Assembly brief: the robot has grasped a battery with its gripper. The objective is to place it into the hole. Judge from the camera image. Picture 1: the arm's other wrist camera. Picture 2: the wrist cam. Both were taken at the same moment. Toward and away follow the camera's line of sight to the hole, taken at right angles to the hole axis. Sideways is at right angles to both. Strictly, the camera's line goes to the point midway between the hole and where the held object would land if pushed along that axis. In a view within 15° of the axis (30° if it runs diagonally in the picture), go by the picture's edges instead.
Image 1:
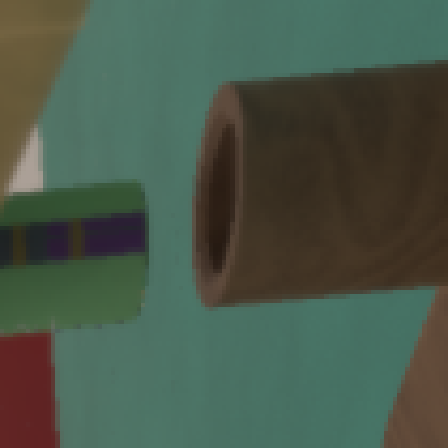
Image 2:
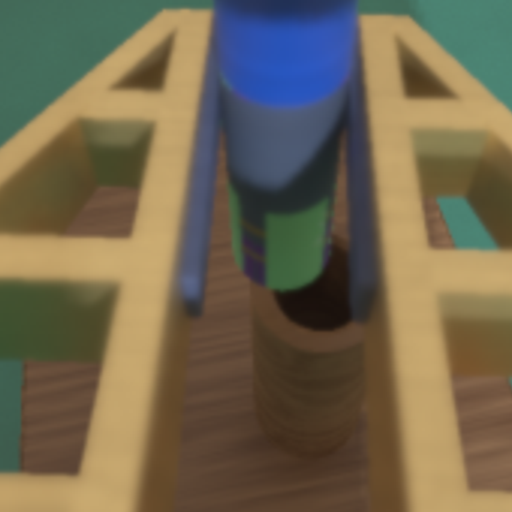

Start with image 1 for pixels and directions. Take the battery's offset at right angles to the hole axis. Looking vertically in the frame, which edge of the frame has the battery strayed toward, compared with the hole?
The bottom edge
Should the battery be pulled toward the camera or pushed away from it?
pushed
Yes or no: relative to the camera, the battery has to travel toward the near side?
No
